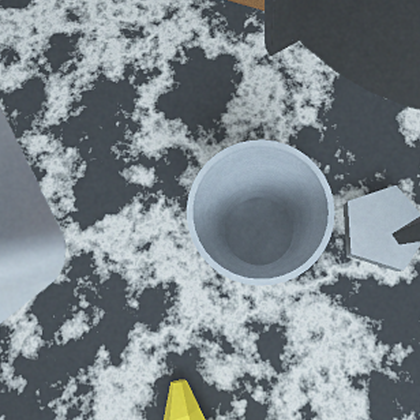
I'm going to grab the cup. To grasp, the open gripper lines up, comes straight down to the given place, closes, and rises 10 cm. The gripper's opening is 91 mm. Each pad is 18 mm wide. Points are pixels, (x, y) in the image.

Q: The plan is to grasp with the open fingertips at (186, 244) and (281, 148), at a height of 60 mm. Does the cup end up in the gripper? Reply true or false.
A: true
